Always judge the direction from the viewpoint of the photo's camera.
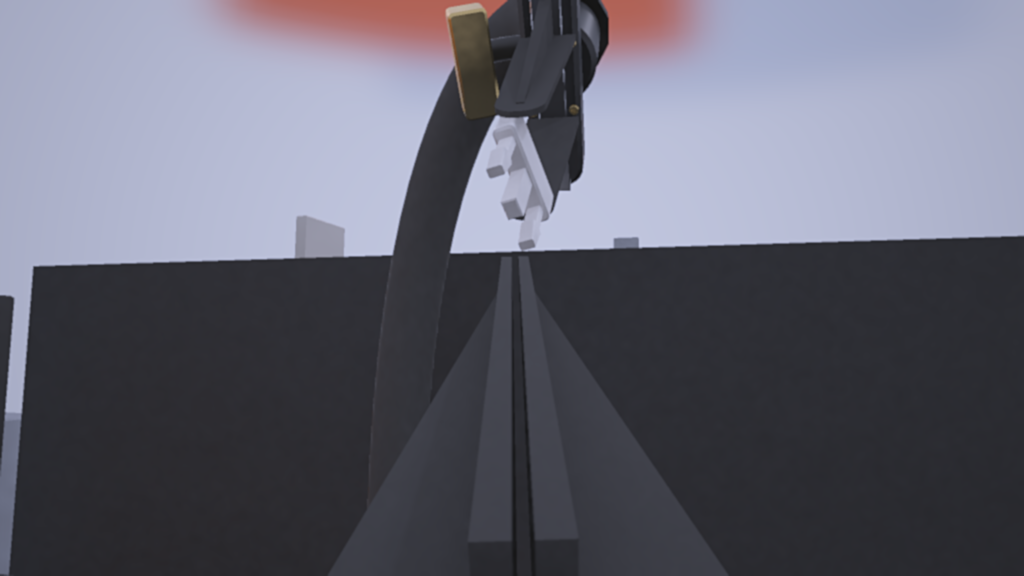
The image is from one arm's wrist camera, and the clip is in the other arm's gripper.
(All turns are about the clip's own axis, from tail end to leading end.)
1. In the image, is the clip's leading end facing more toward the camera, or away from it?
toward
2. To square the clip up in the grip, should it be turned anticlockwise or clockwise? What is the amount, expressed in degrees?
clockwise, 16 deg
